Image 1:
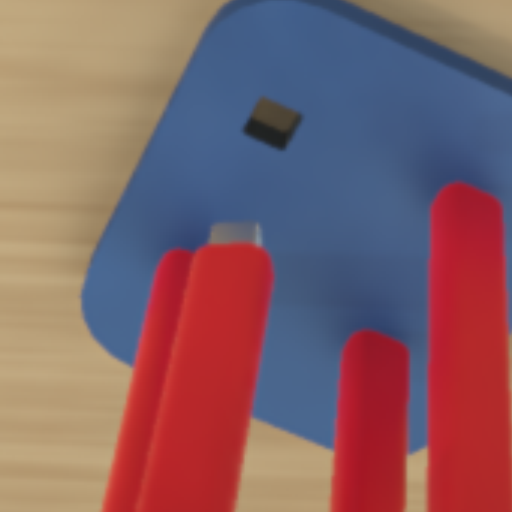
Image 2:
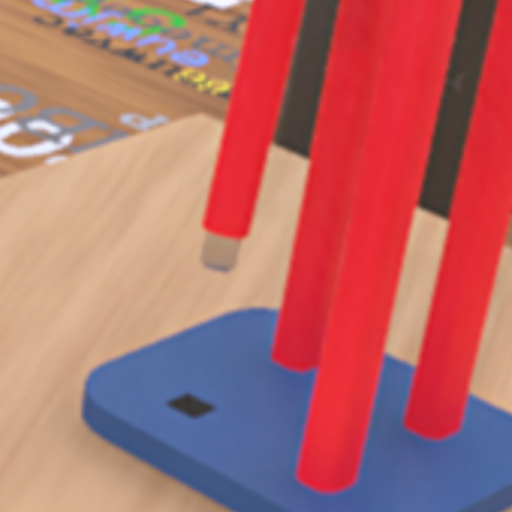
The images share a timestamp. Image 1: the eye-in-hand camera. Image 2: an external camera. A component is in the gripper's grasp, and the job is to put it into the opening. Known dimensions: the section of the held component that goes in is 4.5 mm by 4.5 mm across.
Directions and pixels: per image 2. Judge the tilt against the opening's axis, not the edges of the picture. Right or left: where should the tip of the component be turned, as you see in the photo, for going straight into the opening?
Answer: right
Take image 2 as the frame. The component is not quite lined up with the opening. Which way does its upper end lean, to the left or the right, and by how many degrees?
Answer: To the right, 2°
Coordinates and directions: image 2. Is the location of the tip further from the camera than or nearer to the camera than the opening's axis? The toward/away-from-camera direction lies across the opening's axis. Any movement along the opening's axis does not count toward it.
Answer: nearer
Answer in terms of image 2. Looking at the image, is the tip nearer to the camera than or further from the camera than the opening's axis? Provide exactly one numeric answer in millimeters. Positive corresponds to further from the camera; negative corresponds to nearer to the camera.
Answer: -2
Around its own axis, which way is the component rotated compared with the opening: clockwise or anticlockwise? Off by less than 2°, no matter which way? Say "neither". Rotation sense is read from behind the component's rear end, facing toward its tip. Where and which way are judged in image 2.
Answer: anticlockwise
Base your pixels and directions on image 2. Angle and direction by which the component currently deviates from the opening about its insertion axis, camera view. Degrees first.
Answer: 32° counterclockwise
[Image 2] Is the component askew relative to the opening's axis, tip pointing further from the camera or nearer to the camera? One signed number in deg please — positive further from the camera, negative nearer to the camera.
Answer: 2
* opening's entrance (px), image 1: (272, 124)
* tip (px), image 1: (240, 233)
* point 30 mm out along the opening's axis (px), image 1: (248, 279)
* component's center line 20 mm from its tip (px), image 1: (215, 361)
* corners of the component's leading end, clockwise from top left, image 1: (222, 221), (253, 220), (258, 246), (227, 247)
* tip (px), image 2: (217, 265)
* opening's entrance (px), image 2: (191, 406)
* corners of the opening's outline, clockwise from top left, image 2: (163, 403), (188, 392), (218, 408), (193, 419)
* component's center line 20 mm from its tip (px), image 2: (250, 124)
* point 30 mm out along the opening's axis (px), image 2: (228, 200)
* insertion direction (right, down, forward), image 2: [-0.09, 0.89, 0.46]
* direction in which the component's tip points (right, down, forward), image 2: [-0.13, 0.86, 0.49]
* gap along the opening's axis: 22 mm
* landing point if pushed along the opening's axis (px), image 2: (190, 411)
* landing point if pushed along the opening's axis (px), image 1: (258, 126)
